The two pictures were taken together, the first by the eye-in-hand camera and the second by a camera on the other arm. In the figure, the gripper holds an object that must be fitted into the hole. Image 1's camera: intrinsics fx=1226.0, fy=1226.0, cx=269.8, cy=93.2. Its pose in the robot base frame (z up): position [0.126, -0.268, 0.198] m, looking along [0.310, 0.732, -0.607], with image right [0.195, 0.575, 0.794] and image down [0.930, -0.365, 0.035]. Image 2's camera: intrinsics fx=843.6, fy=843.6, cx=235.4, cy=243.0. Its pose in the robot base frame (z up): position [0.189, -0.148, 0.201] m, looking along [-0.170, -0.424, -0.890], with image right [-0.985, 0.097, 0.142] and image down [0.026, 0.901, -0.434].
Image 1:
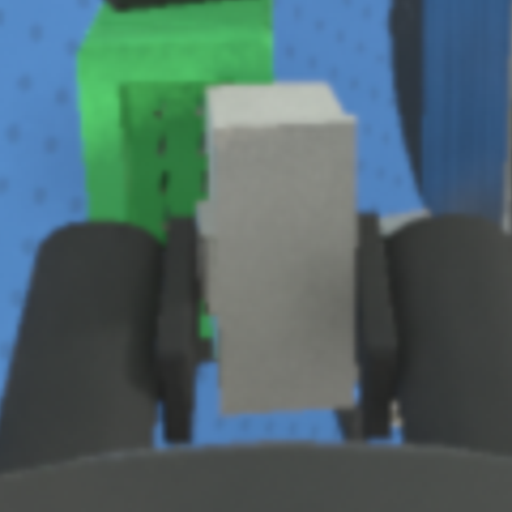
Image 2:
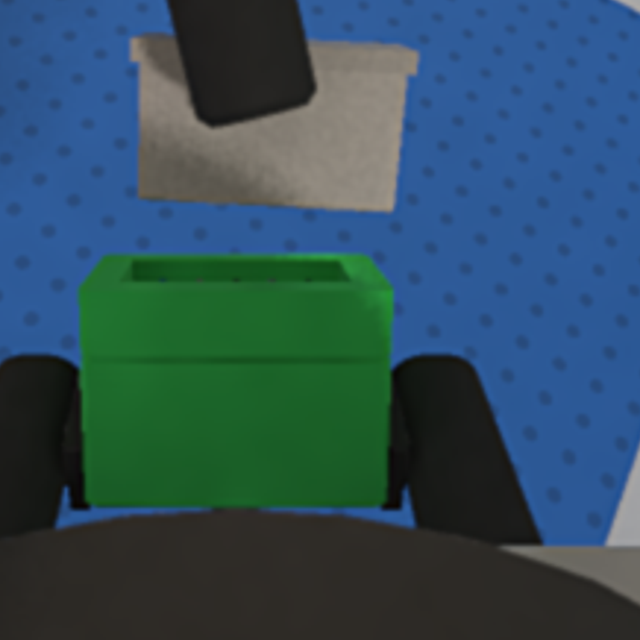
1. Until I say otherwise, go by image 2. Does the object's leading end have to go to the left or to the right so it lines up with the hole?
left

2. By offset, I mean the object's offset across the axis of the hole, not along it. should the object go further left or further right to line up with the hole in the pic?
further left

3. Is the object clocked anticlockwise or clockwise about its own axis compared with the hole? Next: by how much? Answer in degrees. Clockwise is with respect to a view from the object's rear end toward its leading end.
clockwise, 1.0 deg

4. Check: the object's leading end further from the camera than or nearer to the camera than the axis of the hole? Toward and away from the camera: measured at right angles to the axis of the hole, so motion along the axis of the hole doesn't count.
nearer

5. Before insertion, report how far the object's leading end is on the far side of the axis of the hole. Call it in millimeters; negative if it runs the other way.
-8.7

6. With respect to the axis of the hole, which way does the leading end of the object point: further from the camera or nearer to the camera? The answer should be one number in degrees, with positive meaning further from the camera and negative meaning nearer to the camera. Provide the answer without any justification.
6.1

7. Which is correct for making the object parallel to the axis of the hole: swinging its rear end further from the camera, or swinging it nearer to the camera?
further

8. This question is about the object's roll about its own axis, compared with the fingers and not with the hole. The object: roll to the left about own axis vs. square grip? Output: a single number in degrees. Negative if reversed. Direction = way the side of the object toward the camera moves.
0.4
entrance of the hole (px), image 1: (181, 196)
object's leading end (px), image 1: (267, 207)
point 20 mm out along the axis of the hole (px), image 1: (167, 288)
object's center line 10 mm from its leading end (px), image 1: (279, 249)
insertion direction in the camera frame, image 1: [0.00, -0.32, 0.95]
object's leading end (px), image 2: (264, 193)
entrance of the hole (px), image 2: (235, 270)
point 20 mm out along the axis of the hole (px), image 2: (235, 90)
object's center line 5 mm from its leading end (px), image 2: (267, 144)
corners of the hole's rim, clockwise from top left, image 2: (132, 260), (339, 260), (352, 282), (119, 282)
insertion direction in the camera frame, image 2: [0.00, 0.98, 0.18]
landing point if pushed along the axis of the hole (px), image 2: (264, 289)
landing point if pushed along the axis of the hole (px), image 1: (267, 167)
